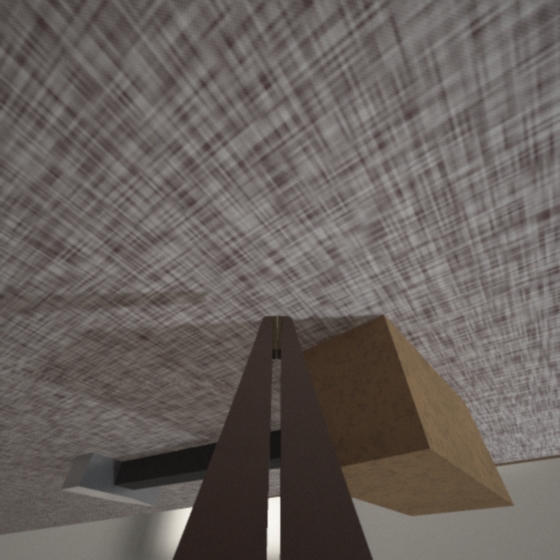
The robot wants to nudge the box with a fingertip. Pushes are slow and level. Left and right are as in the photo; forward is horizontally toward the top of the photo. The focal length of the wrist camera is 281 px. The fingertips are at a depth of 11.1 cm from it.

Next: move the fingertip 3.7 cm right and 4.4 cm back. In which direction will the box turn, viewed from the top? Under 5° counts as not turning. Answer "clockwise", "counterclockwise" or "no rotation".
no rotation
